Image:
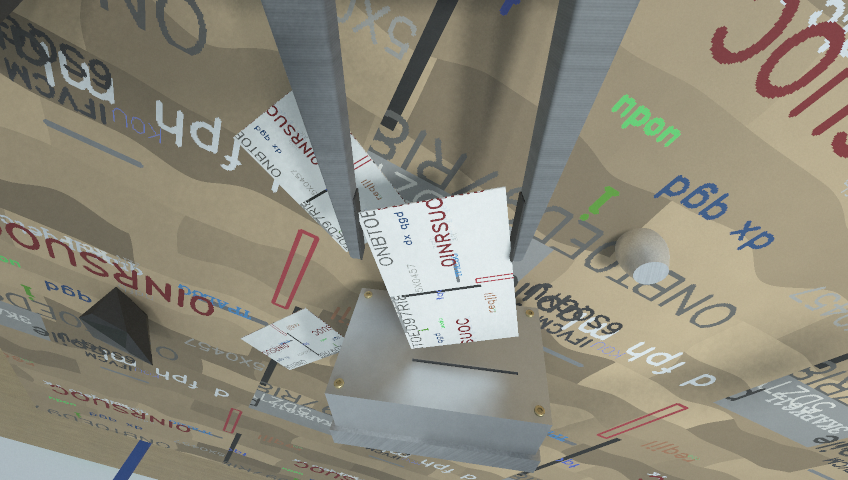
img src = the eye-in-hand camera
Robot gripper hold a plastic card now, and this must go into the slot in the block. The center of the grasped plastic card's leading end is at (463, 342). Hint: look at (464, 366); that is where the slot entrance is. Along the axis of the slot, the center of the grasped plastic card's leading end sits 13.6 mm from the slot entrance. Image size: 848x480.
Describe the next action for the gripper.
Swing the plastic card's back end 13° to the right, pivoting on its leading end. Roll it 7° clockwise, as seen from its back end. Move the plastic card 2.2 mm to the right and 5.2 mm nearer to the camera. Then push it straight in.
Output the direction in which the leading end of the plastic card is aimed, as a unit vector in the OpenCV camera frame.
[0.21, 0.75, 0.62]
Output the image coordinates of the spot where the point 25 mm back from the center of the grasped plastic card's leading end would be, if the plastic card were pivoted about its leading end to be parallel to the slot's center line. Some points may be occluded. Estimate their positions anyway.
(468, 310)
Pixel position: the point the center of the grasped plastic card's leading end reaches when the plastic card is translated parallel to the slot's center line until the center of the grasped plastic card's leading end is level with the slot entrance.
(461, 357)
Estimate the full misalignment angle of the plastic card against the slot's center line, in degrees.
13
